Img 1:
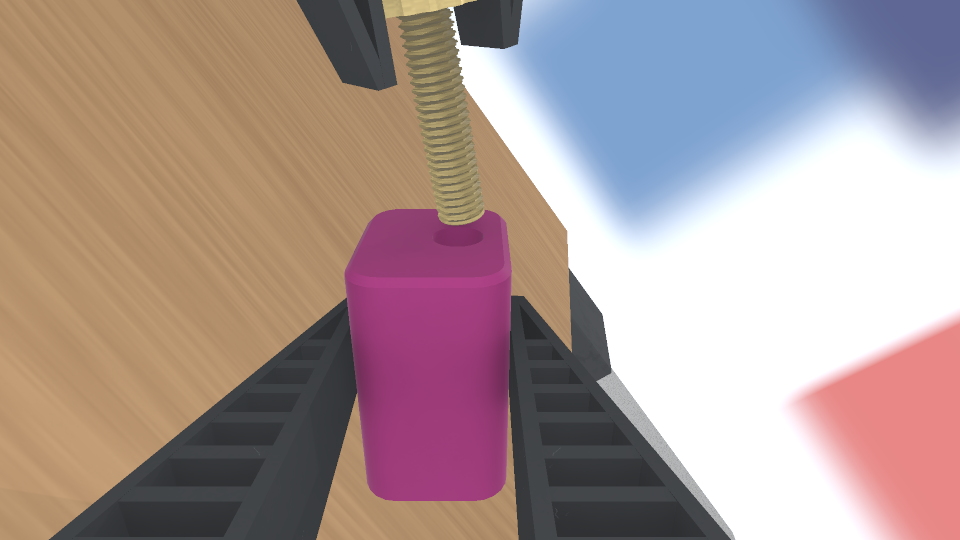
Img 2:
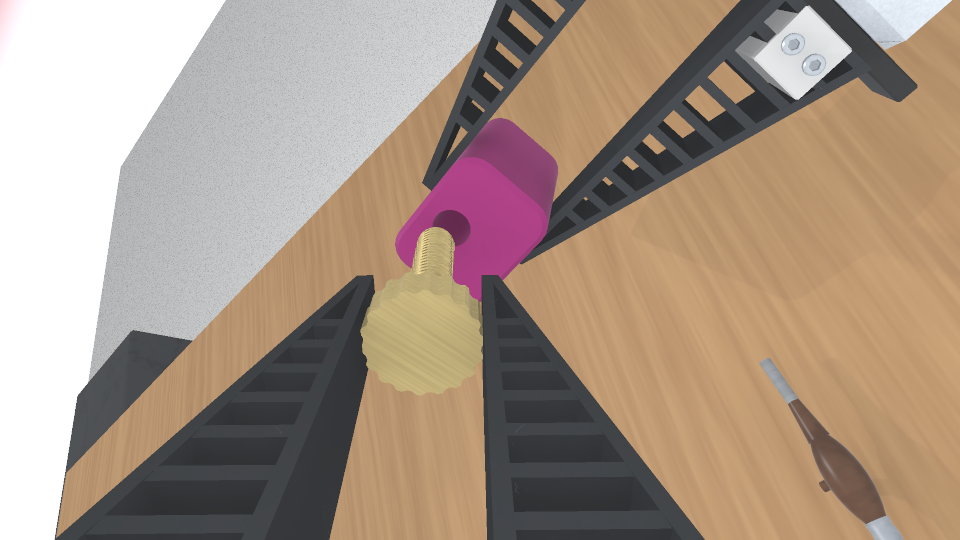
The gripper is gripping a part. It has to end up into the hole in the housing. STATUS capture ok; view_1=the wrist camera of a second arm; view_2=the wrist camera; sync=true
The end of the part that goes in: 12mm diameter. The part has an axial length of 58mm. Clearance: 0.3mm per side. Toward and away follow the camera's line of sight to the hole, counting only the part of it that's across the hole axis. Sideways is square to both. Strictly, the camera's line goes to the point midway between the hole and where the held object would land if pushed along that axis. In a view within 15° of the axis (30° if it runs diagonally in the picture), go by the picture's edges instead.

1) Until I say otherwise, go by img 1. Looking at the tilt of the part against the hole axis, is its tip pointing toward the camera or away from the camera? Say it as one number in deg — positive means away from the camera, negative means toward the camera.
6.3
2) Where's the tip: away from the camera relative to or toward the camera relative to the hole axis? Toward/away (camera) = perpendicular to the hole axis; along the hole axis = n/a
away
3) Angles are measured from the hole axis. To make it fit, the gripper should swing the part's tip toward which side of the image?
Left
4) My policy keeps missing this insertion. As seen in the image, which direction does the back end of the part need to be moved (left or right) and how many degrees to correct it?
Right, 8.8 degrees
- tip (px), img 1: (461, 214)
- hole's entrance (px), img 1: (457, 236)
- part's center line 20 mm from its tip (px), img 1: (447, 137)
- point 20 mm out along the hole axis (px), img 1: (456, 154)
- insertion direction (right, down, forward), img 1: [0.00, 0.90, 0.43]
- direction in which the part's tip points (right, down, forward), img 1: [0.15, 0.84, 0.52]
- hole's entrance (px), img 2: (451, 228)
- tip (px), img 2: (436, 243)
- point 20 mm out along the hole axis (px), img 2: (436, 253)
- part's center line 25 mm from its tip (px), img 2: (431, 279)
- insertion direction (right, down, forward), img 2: [0.17, -0.43, 0.89]
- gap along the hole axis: 3.4 mm
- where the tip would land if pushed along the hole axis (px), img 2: (438, 239)
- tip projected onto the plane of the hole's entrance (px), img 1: (462, 227)
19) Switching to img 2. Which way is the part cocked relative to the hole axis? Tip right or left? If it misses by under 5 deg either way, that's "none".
left
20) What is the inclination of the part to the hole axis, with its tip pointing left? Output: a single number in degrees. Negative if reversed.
9.5
